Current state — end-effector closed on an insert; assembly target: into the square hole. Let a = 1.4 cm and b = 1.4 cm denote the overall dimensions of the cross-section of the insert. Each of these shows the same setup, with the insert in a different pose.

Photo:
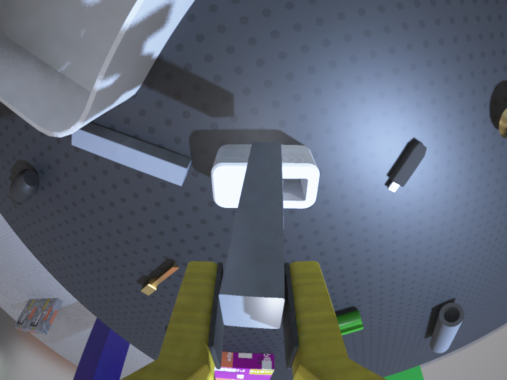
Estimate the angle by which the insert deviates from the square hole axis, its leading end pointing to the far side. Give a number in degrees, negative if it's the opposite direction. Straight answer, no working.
0.9

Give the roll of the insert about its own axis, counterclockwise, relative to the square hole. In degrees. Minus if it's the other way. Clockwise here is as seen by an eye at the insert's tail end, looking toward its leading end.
0.0

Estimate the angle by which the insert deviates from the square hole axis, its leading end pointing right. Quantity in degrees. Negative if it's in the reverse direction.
3.5

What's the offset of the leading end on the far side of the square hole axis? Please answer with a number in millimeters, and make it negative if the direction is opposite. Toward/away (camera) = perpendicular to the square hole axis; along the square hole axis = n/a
-29.0

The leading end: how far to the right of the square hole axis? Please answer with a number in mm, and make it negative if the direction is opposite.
-11.5

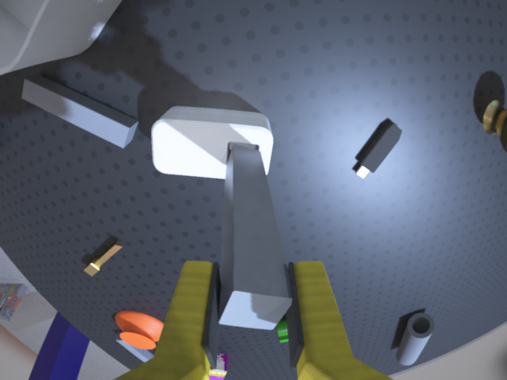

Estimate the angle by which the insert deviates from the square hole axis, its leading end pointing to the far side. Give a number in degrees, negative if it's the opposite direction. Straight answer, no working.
1.7

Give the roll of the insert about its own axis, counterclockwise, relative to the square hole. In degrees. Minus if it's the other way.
-11.4

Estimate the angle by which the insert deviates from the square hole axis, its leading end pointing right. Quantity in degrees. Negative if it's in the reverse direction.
-2.5

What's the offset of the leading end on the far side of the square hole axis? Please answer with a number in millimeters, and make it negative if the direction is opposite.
0.4

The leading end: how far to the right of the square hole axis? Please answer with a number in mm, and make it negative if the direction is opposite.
0.5

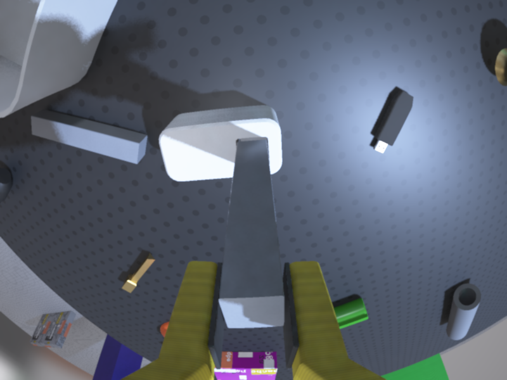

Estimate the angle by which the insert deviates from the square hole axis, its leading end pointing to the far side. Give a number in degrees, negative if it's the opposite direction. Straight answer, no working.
-0.4

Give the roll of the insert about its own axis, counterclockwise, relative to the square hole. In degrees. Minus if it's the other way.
0.0

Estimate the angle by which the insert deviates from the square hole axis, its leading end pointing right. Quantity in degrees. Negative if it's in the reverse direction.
-0.2

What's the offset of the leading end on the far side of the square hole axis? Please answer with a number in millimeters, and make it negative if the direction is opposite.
0.0

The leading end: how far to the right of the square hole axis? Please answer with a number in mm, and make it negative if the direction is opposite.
0.0

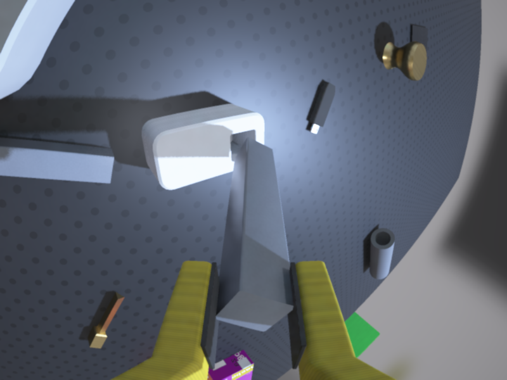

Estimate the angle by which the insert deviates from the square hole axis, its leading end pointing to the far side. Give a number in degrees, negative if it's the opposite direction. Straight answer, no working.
27.3

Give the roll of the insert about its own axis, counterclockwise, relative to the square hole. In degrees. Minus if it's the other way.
-28.9

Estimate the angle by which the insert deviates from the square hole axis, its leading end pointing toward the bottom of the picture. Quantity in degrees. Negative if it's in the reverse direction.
-20.8

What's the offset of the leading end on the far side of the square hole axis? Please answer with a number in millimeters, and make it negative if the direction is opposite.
-1.6

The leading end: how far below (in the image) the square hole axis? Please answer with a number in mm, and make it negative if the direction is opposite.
1.5

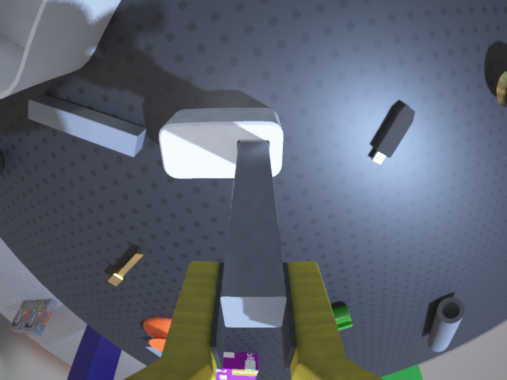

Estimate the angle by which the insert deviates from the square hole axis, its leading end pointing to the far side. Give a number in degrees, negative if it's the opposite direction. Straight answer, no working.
0.0

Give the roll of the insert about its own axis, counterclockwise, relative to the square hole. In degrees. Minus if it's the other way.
0.0

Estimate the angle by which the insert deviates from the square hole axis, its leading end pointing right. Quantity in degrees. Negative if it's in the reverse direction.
0.0

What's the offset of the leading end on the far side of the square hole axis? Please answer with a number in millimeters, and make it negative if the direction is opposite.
0.0

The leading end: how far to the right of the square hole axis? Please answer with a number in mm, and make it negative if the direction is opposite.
0.0

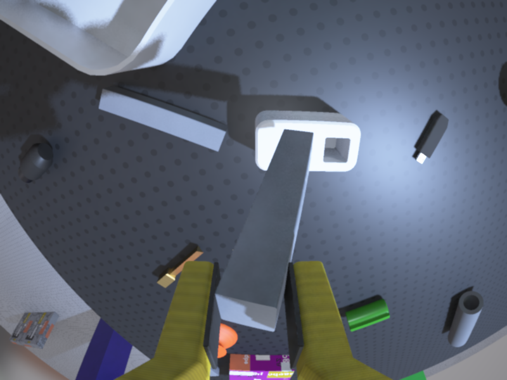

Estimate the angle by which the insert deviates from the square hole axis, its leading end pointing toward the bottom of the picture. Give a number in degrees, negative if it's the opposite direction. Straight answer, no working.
-9.2

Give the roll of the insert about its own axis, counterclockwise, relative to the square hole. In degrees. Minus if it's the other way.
0.0

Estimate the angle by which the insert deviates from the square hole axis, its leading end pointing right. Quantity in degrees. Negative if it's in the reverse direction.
15.3

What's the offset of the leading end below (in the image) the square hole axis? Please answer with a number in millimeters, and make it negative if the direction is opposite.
-10.8

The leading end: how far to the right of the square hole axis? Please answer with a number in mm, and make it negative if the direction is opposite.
-27.2

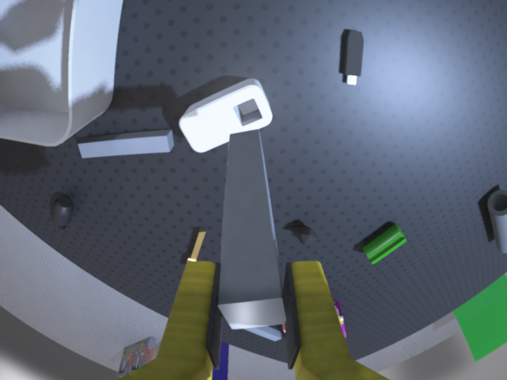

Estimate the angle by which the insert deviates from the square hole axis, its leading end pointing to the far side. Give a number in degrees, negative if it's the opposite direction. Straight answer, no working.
-2.9

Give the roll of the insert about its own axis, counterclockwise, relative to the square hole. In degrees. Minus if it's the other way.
-13.8

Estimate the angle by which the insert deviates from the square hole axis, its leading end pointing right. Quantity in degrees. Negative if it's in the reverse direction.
-1.7

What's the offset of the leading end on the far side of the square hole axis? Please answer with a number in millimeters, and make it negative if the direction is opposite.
-0.3

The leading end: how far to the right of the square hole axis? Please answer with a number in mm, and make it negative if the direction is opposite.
-0.1

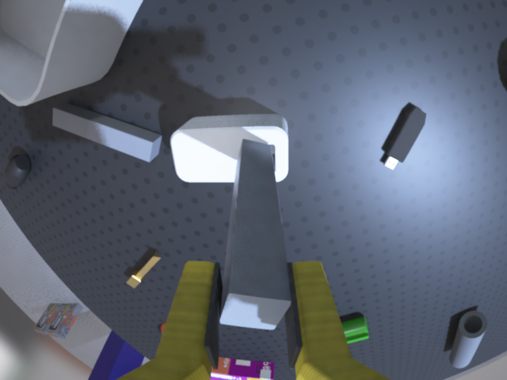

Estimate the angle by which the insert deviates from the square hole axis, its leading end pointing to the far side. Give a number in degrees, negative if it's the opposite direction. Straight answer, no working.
-1.2

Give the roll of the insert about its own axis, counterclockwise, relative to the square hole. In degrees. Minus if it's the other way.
-17.1

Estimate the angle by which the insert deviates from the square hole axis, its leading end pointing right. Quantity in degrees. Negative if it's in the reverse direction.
-6.5

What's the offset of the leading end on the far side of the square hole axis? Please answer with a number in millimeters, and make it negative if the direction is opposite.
-2.6

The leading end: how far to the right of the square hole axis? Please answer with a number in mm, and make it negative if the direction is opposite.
-3.5
